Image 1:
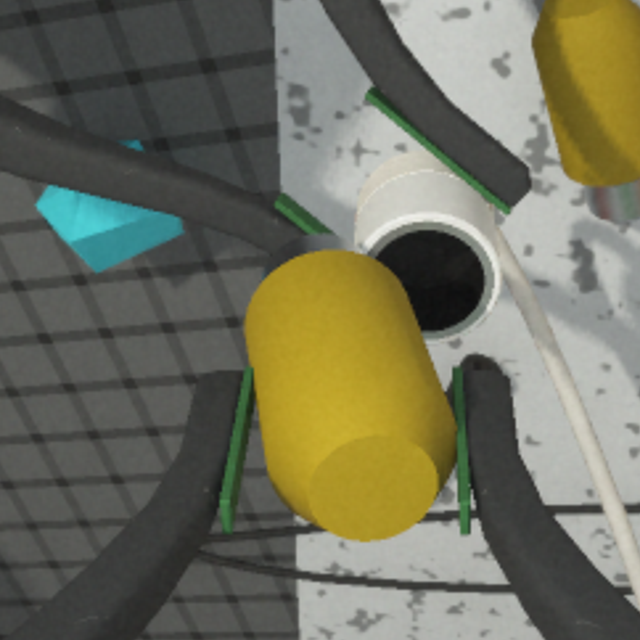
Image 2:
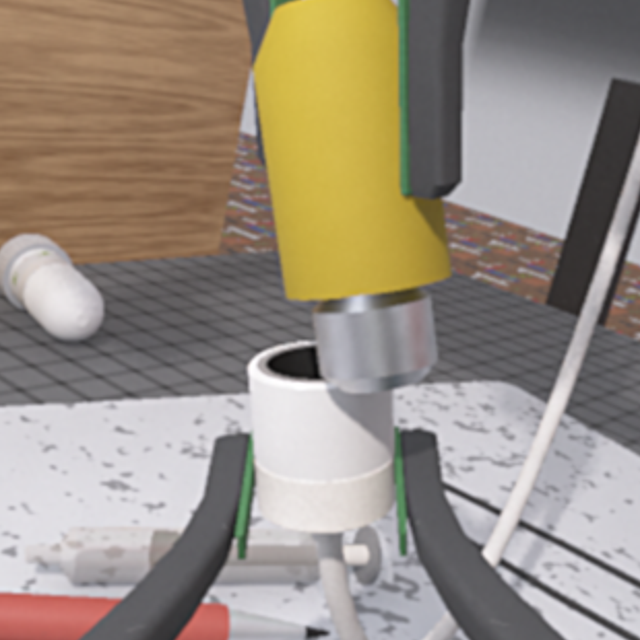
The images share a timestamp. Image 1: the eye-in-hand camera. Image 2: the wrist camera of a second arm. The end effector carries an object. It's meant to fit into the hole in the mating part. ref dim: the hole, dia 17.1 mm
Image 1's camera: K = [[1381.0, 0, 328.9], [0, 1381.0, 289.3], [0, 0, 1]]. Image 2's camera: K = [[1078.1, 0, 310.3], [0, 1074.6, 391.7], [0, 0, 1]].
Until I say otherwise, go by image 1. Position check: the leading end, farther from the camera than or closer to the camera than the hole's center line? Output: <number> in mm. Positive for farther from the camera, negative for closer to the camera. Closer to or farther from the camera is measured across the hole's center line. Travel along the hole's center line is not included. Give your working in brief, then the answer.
Image 1: leading end at (315, 276), hole at (426, 281)
Image 2: leading end at (381, 383), hole at (320, 361)
Let g be the gap along the axis, d the offset away from image 1's camera, and s the offset to the right in image 1
s ≈ -16.4 mm
In image 1 it looks -1.3 mm out along the axis: 0.47 g + 0.88 d + 0.08 s = -1.3
In image 2 it looks -3.4 mm out along the axis: 0.95 g + 0.18 d + 0.27 s = -3.4
Solving: g = 1.2 mm, d = -0.6 mm
Answer: -0.6

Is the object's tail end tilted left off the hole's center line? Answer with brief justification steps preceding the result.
Leading end at (315, 276)
50 mm back along its center line: (371, 481)
If it were straight, that would be at (290, 480)
The difference has a component of 80.3 px right
At about 8.71 px/mm, that's 80.3 / 8.71 = 9.2 mm
Its tail end leans asin(9.2 / 50) = 11° that way, so its leading end points left
Answer: No
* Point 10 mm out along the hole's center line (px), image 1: (427, 315)
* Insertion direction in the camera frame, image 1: [0.05, -0.48, 0.88]
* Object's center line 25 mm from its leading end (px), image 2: (357, 205)
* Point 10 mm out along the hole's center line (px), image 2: (318, 299)
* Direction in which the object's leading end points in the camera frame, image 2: [0.14, 0.97, 0.19]
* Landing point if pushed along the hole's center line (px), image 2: (381, 391)
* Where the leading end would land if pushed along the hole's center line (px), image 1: (315, 272)
